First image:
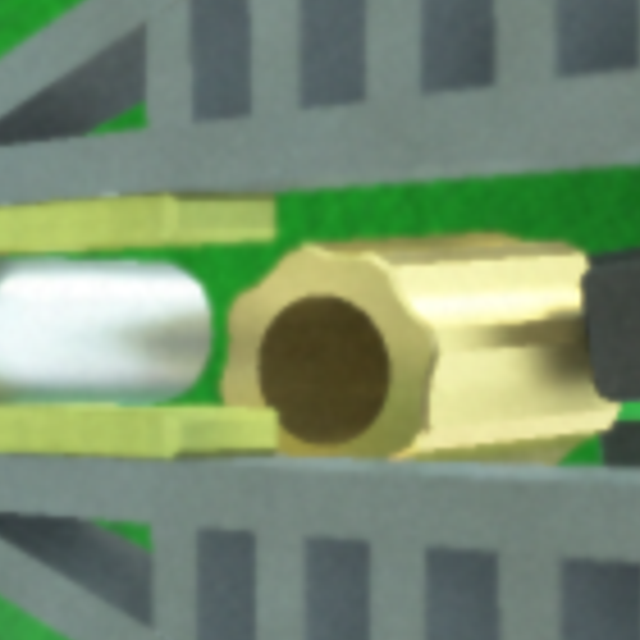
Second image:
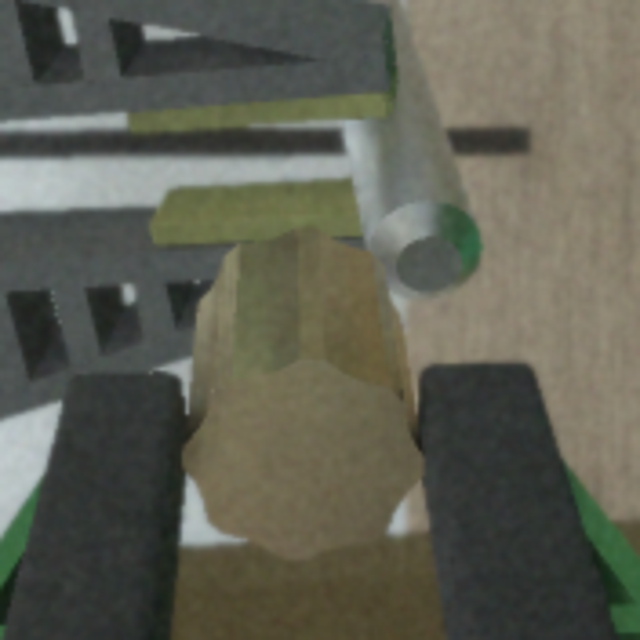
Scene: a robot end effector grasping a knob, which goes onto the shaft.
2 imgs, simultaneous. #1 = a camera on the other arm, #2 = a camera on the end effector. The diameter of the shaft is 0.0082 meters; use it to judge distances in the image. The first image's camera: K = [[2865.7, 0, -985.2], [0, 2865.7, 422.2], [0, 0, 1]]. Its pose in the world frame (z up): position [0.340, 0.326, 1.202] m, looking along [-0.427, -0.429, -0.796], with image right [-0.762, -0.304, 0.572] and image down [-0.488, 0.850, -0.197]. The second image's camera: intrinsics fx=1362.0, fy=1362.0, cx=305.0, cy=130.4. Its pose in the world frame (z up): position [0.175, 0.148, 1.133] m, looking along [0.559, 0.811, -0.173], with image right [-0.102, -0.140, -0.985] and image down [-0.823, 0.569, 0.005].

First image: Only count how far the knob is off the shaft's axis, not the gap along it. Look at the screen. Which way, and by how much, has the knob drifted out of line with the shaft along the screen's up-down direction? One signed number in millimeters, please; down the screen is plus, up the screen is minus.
+2.0 mm
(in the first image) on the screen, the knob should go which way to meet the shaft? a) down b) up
b
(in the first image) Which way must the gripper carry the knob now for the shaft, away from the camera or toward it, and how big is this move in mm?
Away from the camera, 9.5 mm.
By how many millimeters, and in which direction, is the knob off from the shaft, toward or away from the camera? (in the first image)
9.5 mm toward the camera
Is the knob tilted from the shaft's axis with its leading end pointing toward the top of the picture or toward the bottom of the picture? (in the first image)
Down
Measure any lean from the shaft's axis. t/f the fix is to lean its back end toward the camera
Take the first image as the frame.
false
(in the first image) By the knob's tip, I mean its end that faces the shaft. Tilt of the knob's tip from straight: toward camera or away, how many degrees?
Away, 1.8°
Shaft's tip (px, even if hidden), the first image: (171, 333)
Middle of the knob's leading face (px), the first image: (322, 370)
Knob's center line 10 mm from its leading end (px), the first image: (438, 359)
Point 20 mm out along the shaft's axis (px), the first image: (385, 336)
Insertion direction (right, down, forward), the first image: [-0.87, 0.01, -0.50]
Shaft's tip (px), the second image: (429, 265)
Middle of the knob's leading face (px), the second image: (299, 315)
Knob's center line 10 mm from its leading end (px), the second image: (301, 397)
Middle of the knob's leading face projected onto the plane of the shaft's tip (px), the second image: (298, 311)
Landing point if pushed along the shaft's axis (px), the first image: (315, 370)
